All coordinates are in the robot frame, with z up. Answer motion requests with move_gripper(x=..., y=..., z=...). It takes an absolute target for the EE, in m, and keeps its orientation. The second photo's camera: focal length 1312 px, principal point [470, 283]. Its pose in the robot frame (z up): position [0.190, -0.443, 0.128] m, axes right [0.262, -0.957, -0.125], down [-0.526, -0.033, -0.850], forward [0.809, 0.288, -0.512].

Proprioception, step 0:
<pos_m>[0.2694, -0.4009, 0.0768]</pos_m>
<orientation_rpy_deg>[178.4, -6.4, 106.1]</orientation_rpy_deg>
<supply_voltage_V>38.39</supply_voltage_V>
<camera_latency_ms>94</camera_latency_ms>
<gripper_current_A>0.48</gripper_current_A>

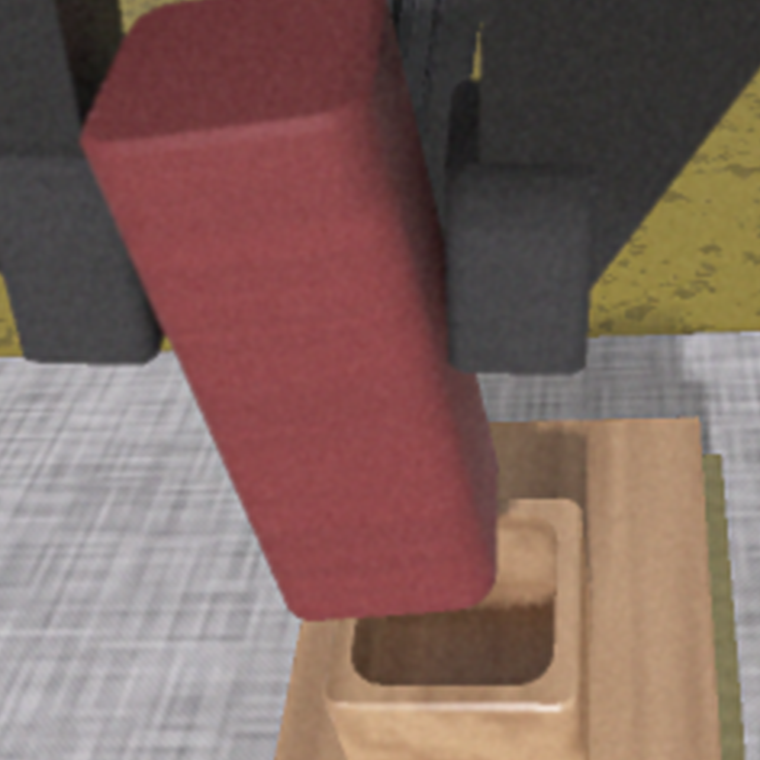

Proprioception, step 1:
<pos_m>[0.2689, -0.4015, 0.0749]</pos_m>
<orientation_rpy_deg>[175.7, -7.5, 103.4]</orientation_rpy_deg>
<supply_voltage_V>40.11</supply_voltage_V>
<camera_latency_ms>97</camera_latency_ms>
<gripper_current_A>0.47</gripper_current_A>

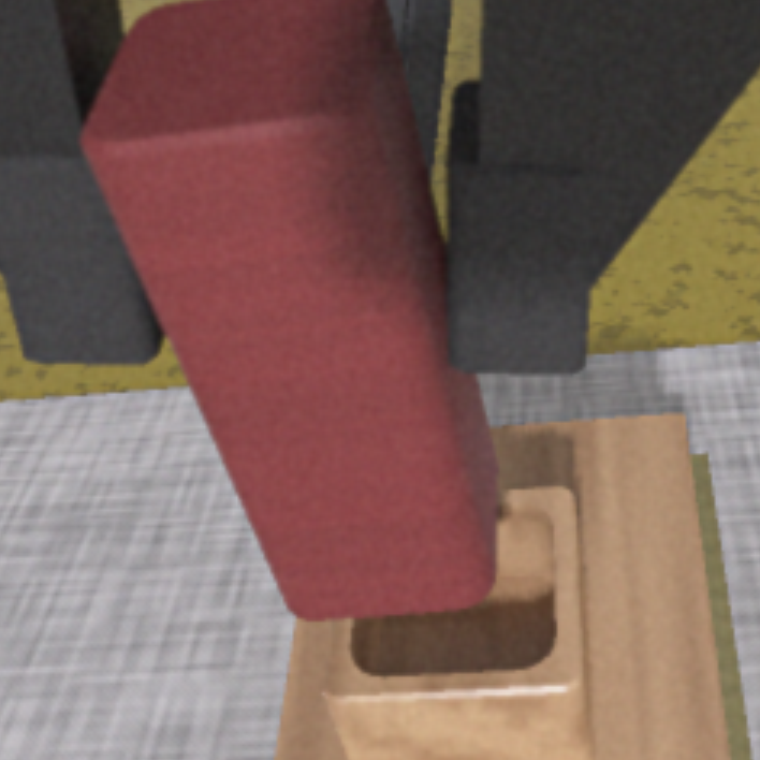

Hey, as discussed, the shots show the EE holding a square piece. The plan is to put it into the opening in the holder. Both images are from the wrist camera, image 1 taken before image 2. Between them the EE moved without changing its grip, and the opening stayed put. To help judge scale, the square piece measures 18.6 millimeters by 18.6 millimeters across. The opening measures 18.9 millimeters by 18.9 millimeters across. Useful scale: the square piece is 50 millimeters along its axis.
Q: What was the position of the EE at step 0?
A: [0.2694, -0.4009, 0.0768]
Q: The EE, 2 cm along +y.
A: move_gripper(x=0.2689, y=-0.3815, z=0.0749)
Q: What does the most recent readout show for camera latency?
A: 97 ms
